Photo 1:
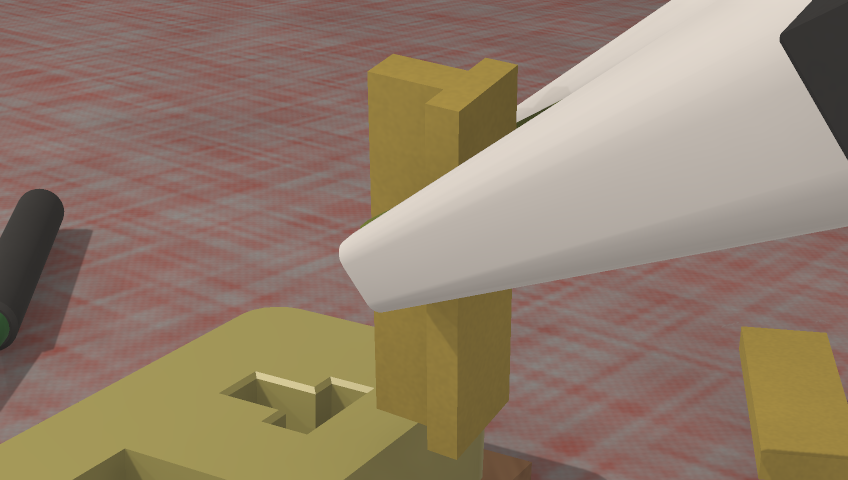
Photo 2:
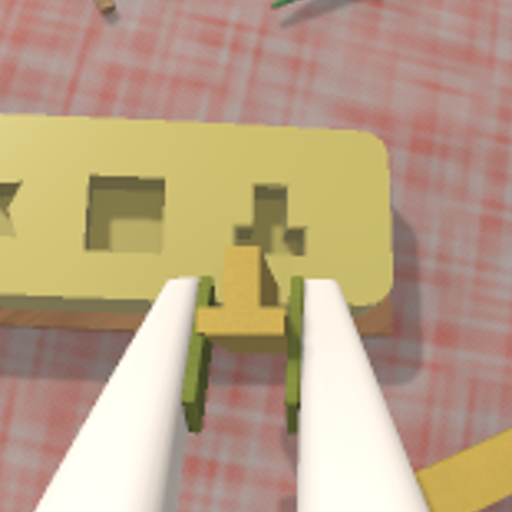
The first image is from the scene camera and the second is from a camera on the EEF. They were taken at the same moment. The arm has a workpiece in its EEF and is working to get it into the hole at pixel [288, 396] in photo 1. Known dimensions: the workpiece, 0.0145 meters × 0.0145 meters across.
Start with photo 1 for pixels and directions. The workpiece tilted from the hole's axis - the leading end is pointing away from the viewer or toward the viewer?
away
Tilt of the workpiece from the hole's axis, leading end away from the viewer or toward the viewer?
away
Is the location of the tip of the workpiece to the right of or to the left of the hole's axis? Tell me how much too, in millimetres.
right, 20.0 mm
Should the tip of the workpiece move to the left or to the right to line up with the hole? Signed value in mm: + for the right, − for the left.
-20.0
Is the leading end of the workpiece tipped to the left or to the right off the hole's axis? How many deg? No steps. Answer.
right, 2°
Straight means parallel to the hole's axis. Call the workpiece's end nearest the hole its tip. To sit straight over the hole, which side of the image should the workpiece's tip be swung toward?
Left
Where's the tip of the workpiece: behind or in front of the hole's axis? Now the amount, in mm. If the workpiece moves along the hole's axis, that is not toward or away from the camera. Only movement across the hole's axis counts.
in front, 14.1 mm
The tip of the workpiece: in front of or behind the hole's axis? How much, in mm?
in front, 14.1 mm
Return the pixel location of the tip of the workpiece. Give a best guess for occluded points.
x=435, y=412
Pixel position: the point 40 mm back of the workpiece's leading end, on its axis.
x=434, y=142
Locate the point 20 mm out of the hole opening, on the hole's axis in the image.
x=288, y=263
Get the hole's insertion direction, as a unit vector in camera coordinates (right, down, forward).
[-0.03, 0.94, 0.33]
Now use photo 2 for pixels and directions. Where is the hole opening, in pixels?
x=271, y=219
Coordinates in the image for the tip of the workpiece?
x=265, y=320
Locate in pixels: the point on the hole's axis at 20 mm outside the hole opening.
x=282, y=192
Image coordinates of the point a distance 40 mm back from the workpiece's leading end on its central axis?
x=246, y=296
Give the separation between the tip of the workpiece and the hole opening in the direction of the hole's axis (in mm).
4.4 mm
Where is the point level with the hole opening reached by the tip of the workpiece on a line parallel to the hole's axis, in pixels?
x=263, y=324
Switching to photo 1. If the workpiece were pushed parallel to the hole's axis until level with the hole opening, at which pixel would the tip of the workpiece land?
x=434, y=442
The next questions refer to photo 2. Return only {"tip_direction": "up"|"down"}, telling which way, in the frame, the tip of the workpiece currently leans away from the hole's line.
{"tip_direction": "up"}
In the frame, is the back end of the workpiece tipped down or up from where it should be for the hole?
down
